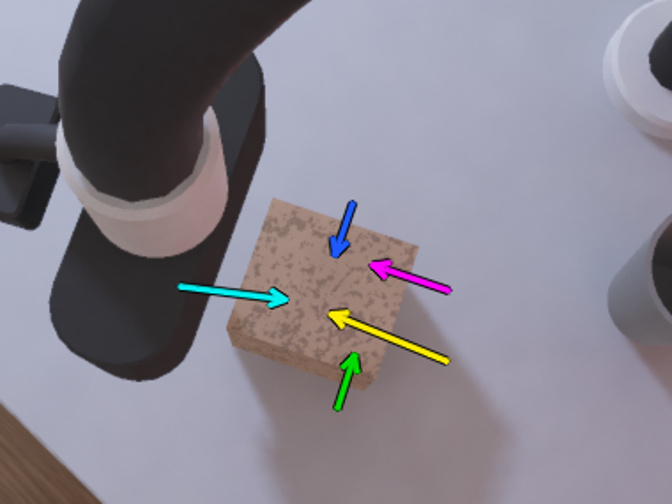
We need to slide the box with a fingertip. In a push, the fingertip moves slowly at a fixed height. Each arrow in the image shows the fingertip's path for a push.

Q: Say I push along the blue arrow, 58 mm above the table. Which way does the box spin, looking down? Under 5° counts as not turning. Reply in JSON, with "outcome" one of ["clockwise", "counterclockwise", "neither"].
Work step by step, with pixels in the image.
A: The push goes from (352, 203) to (335, 254).
In the image, it goes mostly down.
The center of mass is at (320, 299). Projected to the push's height, it's at (321, 293).
The push's line passes through the center of mass.
Pushing down, through the center of mass, slides it with almost no turn.
Answer: {"outcome": "neither"}
